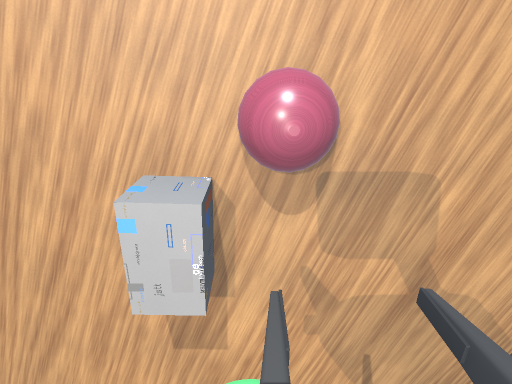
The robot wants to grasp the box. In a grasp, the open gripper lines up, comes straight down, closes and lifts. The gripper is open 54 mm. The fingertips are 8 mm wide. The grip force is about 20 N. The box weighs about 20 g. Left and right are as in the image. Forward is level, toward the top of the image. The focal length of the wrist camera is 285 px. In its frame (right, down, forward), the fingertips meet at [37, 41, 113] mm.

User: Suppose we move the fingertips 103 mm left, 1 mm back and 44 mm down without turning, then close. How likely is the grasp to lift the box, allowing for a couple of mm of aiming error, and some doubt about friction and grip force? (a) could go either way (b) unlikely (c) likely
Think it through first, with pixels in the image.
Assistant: Open fingertips: [80, 241] and [181, 239]
Their height above the table: 13 mm
Way in: a finger hits the box at [170, 259].
Answer: b

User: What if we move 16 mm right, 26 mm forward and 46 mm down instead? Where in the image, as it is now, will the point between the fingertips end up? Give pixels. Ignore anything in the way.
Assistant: [359, 191]

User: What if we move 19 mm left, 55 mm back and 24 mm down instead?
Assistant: [288, 344]

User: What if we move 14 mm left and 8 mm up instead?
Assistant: [319, 311]

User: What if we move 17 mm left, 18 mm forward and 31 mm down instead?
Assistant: [298, 220]
